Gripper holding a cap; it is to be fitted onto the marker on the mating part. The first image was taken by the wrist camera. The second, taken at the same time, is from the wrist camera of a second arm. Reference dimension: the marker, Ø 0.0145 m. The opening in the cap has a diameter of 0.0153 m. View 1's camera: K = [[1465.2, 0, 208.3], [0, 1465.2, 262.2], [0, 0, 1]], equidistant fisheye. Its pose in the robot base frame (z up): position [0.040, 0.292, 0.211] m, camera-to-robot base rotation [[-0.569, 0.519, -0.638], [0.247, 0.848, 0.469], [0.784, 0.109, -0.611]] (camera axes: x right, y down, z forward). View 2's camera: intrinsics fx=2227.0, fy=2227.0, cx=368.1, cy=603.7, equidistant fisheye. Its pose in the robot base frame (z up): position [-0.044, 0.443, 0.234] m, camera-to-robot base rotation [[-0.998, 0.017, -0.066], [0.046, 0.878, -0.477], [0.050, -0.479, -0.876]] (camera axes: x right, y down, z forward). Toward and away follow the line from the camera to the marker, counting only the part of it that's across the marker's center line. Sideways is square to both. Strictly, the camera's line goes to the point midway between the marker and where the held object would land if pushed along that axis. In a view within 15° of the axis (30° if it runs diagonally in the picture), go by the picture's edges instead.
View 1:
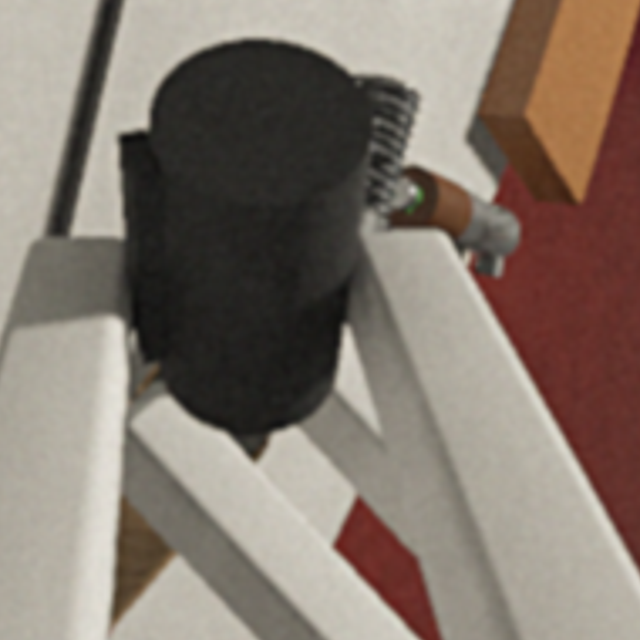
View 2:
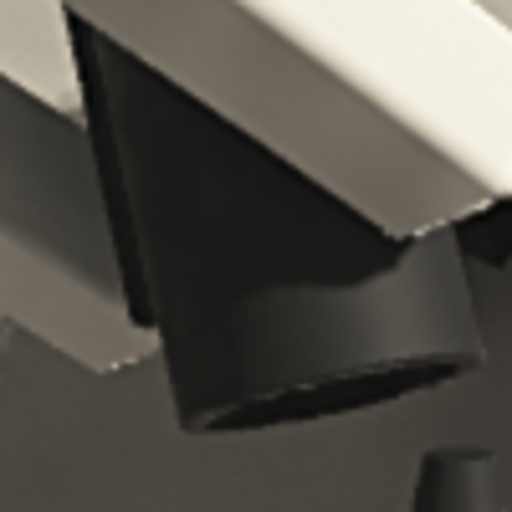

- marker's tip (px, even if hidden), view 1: [269, 329]
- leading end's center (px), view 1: [248, 358]
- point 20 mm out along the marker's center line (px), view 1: [349, 222]
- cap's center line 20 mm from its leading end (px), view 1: [255, 238]
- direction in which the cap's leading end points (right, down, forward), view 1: [-0.01, 0.59, 0.81]
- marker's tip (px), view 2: [459, 454]
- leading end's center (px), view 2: [332, 397]
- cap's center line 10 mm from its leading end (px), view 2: [295, 234]
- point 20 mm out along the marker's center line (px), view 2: [461, 117]
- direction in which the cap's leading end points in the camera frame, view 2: [0.23, 0.97, -0.03]
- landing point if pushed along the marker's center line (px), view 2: [333, 458]
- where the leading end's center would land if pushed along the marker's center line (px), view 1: [235, 376]
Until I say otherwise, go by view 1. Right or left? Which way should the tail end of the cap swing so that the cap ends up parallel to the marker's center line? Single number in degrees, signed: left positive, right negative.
-17
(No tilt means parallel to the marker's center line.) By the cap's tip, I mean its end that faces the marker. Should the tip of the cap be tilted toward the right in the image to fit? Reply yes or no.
no
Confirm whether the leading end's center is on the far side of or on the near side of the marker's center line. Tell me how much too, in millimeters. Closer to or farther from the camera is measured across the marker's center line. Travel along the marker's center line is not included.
7.6 mm to the near side
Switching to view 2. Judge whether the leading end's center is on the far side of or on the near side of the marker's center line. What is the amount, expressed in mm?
1.5 mm to the near side
